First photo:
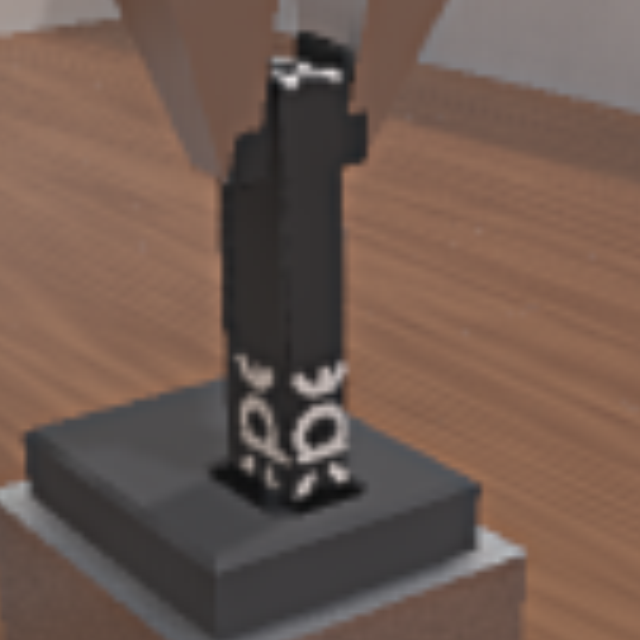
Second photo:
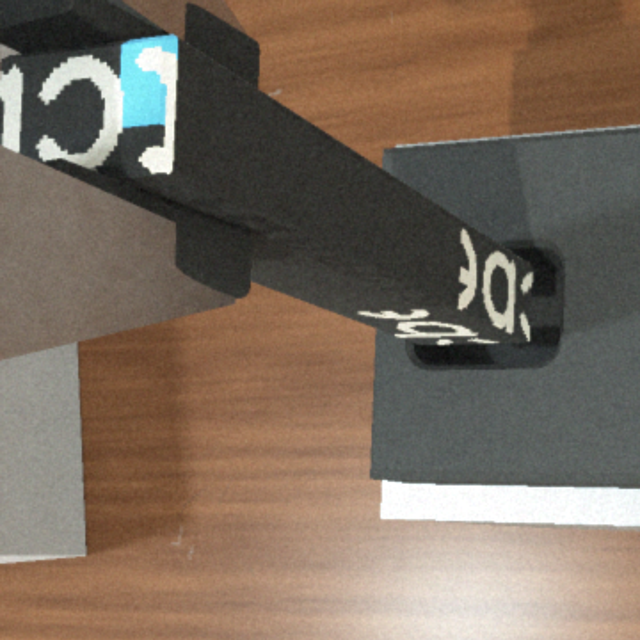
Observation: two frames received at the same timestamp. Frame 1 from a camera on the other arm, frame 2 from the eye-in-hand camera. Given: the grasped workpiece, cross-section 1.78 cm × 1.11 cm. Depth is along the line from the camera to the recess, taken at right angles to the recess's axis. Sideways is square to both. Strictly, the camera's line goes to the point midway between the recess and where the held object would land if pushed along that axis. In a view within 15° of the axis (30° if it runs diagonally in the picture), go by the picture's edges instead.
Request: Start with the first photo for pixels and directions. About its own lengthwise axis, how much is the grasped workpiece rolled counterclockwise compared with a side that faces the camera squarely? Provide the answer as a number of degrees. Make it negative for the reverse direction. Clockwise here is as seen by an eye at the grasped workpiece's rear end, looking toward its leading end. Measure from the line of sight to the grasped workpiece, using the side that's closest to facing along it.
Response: +34

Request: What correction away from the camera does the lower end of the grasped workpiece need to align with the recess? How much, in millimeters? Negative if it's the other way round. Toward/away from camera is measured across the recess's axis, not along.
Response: +0.3

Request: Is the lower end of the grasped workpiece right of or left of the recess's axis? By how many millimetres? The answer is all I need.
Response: 0.5 mm right
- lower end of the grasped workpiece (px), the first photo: [287, 473]
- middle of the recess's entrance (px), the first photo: [283, 478]
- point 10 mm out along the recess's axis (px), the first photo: [282, 420]
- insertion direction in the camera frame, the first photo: [0.02, 0.92, 0.39]
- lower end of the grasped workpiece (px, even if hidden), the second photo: [476, 306]
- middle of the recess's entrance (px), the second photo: [483, 305]
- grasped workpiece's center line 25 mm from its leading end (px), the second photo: [372, 254]
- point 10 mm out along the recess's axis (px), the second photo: [447, 287]
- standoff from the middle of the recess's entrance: 1.0 mm
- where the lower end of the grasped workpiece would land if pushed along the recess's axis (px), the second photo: [480, 307]
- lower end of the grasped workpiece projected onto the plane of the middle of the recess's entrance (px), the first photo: [287, 479]
